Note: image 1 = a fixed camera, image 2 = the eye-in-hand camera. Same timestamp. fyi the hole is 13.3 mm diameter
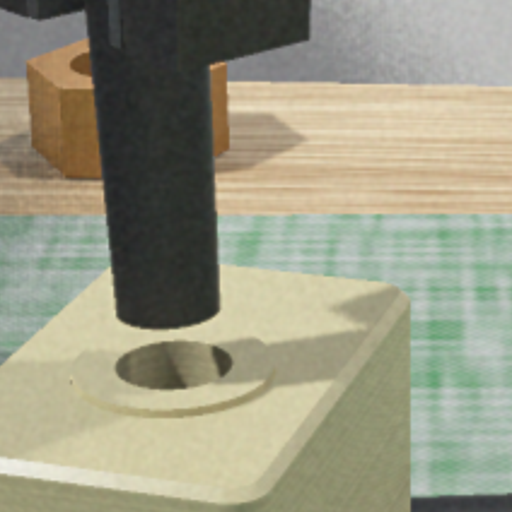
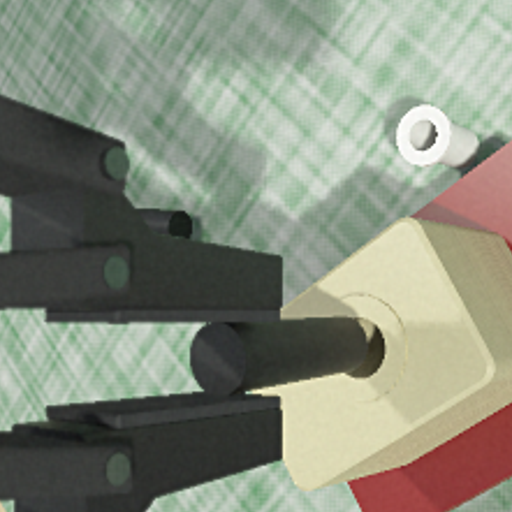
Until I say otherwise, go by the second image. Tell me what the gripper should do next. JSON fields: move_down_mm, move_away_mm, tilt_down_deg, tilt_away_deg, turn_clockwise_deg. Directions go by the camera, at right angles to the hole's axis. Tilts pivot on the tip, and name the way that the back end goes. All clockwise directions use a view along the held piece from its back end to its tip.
{"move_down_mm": 1.0, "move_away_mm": 1.2, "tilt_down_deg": -2, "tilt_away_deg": 0, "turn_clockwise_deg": 0}
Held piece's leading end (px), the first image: [168, 310]
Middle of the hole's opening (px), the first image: [174, 364]
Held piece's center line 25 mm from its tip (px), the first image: [152, 94]
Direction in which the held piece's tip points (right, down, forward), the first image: [0.02, 0.94, 0.35]
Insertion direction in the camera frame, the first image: [-0.01, 0.93, 0.38]
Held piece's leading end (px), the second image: [344, 344]
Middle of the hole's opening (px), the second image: [359, 348]
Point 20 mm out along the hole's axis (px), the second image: [304, 351]
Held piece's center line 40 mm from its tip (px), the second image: [216, 359]
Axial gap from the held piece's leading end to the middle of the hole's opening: 7.5 mm
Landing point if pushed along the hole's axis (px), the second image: [363, 343]
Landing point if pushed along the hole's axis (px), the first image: [171, 370]
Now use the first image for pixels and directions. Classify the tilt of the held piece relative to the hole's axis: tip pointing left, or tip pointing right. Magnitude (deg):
Right, 1 degree
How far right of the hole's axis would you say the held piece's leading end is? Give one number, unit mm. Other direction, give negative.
-0.3
